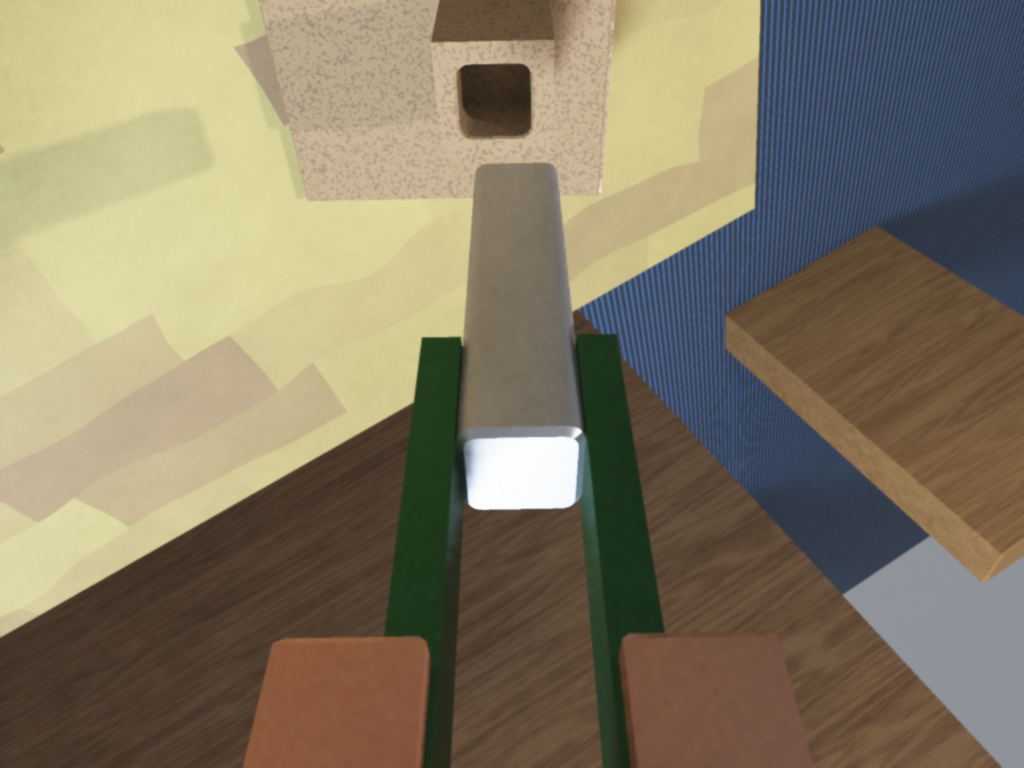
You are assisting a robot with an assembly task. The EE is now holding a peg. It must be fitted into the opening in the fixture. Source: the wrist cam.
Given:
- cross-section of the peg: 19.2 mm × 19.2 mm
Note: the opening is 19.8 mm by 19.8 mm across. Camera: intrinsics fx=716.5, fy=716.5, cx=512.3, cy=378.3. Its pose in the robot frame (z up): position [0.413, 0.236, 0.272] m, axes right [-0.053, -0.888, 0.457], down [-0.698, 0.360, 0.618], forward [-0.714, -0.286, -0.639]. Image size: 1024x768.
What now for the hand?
Move the peg 5.6 mm left and 6.7 mm toward the camera. Then push it straight in.
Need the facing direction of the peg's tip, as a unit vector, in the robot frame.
[-0.04, -0.45, -0.89]
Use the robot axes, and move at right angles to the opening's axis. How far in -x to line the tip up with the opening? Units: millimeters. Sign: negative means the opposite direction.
-7.1
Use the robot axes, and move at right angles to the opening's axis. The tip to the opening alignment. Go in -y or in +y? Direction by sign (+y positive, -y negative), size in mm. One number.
+4.5
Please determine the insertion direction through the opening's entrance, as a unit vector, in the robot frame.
[-0.02, -0.45, -0.89]
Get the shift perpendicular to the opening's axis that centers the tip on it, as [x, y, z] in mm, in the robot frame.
[7.1, 4.5, -2.4]
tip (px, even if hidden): (516, 198)
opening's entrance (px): (494, 102)
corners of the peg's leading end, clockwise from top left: (479, 166), (552, 164), (551, 228), (482, 229)
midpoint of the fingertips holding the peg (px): (519, 374)
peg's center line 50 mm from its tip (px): (518, 333)
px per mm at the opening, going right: 3.7
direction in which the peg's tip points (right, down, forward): [0.00, -0.69, 0.73]
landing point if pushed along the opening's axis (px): (515, 126)
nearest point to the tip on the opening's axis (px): (492, 172)
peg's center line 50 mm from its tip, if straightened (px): (519, 337)
